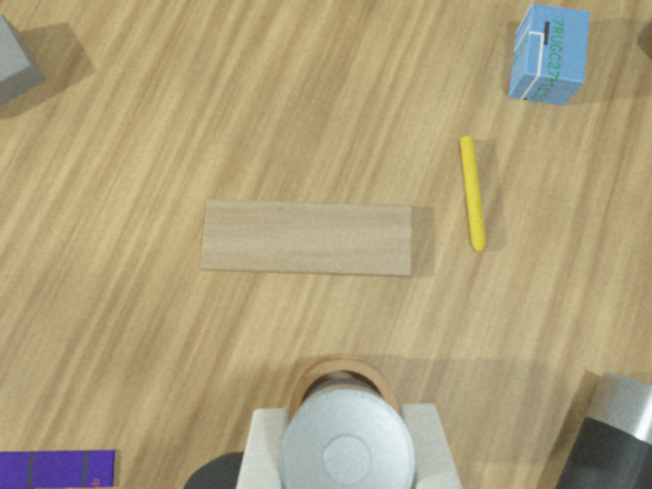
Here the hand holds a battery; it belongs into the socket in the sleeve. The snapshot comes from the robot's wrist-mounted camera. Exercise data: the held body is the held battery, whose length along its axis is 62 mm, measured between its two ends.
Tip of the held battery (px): (343, 425)
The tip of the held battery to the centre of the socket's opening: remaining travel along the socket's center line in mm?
Can't tell exactly when looking along the axis: probably 8 to 30 mm. A look from the side would help.
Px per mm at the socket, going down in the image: 2.7
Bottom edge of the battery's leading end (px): (344, 473)
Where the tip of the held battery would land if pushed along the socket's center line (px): (343, 418)
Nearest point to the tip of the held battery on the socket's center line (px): (343, 421)
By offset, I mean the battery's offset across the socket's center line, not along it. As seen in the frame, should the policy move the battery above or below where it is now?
Above
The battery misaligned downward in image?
Yes
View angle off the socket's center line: 6°
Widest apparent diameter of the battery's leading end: 96 px
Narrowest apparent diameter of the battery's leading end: 91 px
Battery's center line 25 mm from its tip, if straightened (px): (344, 435)
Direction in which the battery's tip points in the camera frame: [0.01, 0.20, 0.98]
